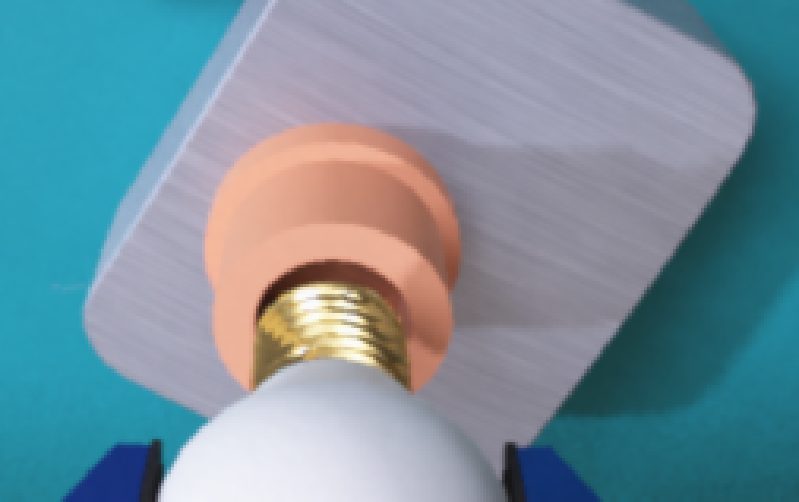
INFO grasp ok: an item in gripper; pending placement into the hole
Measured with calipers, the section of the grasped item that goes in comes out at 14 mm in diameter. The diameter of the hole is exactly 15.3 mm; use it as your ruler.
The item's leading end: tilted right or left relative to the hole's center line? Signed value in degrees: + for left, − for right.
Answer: 1
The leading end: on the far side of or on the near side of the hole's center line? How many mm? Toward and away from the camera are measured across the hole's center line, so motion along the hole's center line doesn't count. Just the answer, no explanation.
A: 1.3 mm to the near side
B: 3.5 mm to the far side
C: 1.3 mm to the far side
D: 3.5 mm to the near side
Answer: D
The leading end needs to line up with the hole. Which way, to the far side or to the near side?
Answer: far side
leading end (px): (330, 341)
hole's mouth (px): (332, 325)
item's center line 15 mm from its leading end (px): (331, 433)
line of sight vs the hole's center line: 31°
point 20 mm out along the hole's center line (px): (331, 440)
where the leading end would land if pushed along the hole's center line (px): (330, 295)
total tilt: 1°
